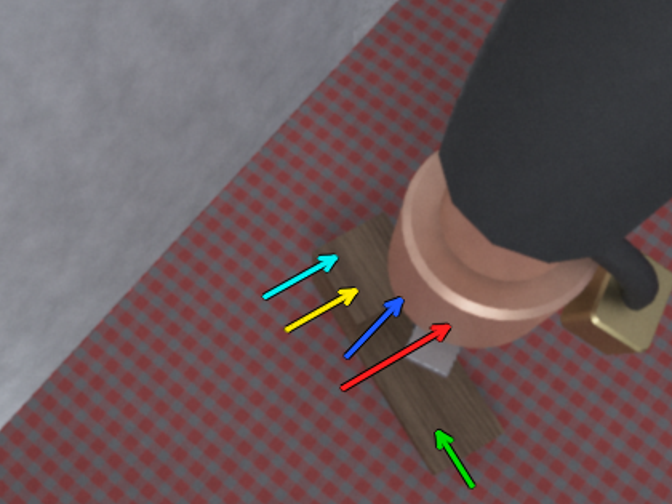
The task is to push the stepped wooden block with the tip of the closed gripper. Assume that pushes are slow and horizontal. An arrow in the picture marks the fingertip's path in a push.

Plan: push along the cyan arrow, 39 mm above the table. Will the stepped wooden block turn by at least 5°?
Yes.
